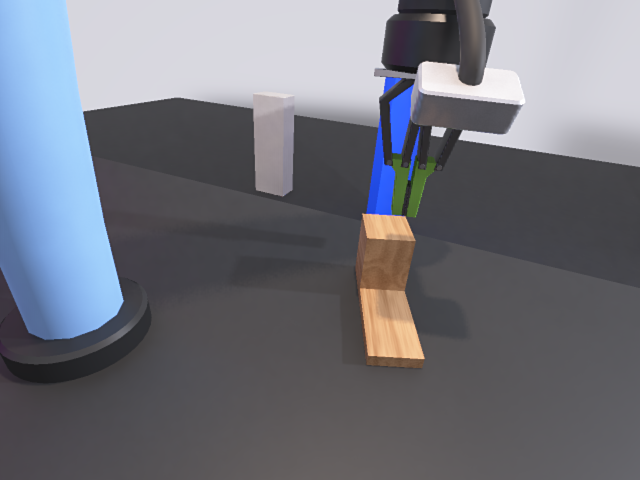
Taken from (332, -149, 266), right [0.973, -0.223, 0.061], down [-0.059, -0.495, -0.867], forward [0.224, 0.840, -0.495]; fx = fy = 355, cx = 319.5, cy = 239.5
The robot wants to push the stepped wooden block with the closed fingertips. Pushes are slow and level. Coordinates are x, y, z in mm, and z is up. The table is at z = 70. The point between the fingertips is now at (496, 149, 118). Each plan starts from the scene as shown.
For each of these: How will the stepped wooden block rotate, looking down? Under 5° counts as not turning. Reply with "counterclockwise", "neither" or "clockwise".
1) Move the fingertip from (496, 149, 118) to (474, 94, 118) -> clockwise
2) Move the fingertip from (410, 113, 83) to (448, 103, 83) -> clockwise
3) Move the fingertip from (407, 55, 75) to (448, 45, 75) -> counterclockwise
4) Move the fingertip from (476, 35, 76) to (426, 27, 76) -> clockwise
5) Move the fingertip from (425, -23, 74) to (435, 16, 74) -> neither
